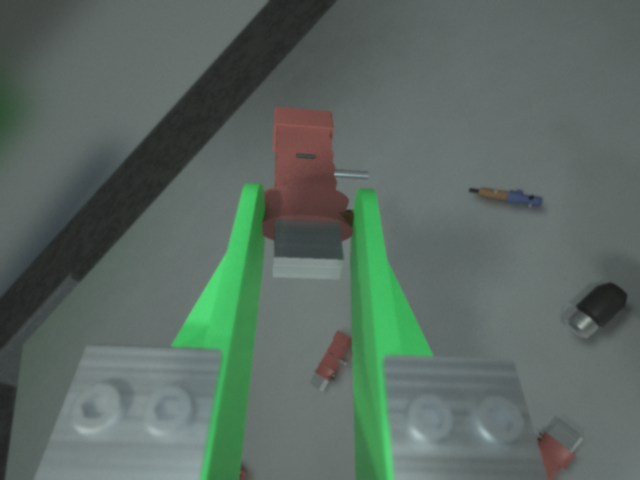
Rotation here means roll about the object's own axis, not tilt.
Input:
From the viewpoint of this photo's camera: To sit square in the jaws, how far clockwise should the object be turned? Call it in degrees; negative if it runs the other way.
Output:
-4

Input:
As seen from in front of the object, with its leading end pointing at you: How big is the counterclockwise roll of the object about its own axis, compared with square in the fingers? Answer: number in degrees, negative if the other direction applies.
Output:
4

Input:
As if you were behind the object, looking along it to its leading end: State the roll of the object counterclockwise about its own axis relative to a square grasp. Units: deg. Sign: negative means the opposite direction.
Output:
-4
